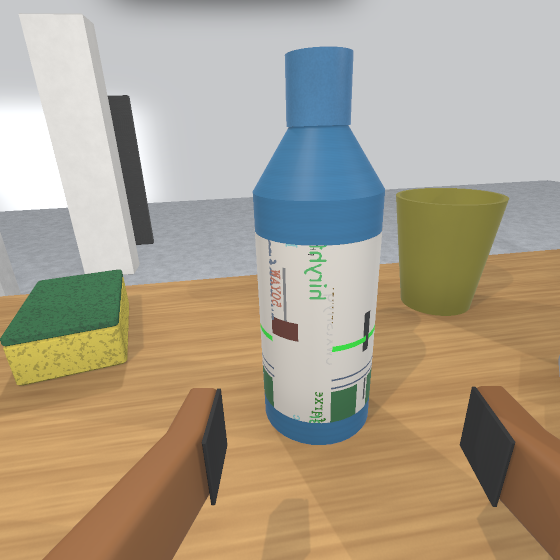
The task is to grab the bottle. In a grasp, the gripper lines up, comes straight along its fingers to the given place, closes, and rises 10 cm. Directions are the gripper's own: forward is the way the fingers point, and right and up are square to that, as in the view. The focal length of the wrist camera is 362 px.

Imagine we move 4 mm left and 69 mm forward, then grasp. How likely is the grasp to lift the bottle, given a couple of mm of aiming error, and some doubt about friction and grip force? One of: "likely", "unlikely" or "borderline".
unlikely

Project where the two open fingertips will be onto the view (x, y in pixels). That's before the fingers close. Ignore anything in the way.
(241, 310) and (390, 308)
